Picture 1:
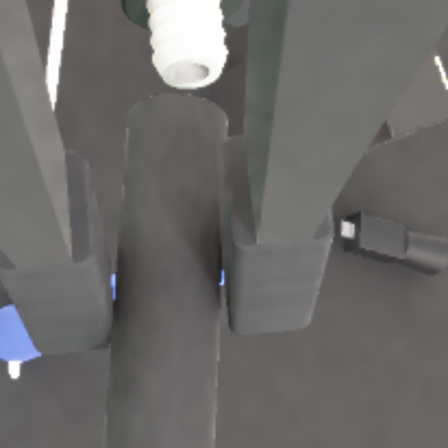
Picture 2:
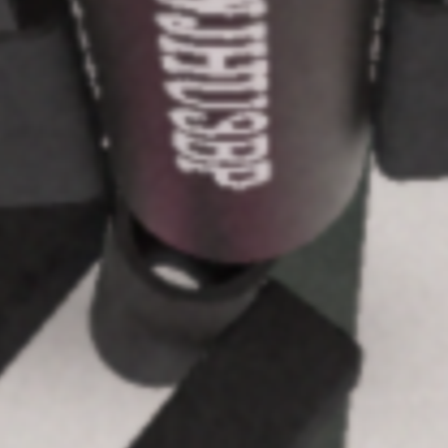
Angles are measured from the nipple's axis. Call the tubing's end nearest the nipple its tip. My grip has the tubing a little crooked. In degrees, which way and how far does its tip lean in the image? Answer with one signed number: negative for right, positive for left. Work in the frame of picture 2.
-6°

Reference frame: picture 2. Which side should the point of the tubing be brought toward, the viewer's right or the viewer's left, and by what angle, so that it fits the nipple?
The viewer's left, 6°

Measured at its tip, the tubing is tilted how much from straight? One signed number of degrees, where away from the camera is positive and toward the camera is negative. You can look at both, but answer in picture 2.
-6°

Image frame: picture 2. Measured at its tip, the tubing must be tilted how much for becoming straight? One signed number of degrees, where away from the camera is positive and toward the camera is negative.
+6°

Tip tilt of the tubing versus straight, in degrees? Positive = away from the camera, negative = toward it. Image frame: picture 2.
-6°

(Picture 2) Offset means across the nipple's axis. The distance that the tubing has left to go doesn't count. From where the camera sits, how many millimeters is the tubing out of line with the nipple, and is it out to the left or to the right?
3 mm, to the left
